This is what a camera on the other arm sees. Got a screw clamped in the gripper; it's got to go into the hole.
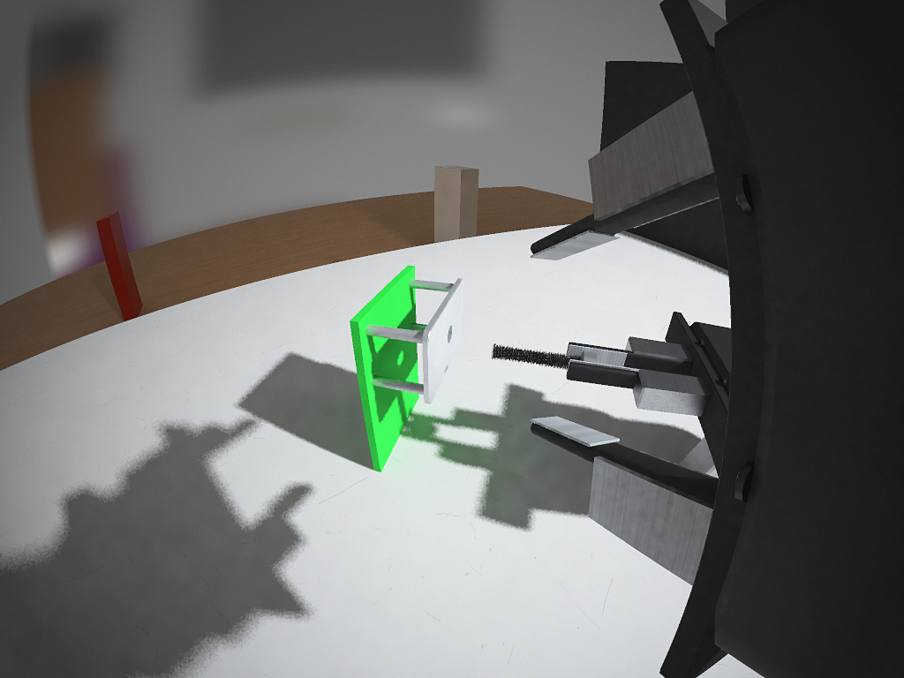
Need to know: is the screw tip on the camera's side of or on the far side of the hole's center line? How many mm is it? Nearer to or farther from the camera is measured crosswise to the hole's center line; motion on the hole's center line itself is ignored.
Hard to tell from this view: probably between 18.0 mm to the camera's side and 7.0 mm to the camera's side. A closer look or another angle would help.

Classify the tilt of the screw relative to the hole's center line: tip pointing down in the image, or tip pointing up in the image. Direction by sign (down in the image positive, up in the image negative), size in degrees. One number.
0
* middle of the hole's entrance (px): (449, 334)
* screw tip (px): (492, 351)
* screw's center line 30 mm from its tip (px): (554, 360)
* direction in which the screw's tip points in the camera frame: [-0.97, -0.14, 0.20]
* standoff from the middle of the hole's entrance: 23.5 mm
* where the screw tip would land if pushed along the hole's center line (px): (444, 343)
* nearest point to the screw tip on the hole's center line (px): (495, 341)
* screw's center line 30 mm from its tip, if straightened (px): (554, 360)
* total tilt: 0°
